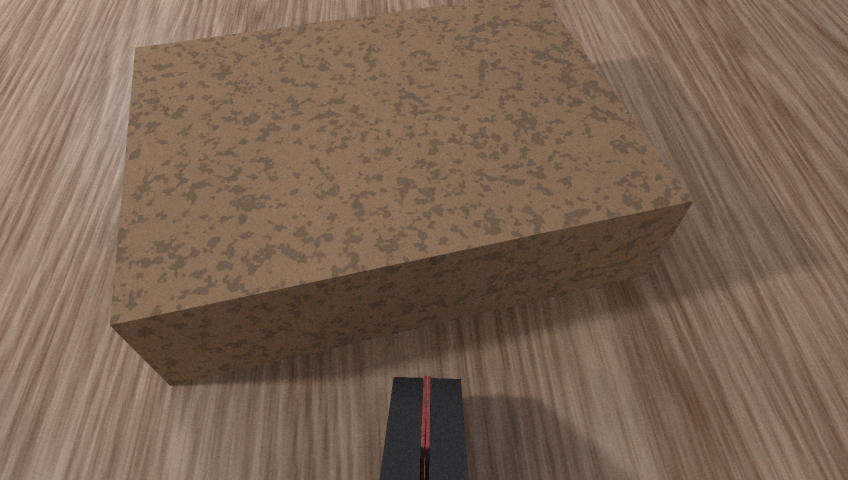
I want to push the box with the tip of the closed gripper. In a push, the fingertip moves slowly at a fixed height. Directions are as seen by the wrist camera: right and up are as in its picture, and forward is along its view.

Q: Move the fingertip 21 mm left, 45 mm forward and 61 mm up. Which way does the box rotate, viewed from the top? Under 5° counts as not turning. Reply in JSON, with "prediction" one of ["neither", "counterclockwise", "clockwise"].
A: {"prediction": "clockwise"}
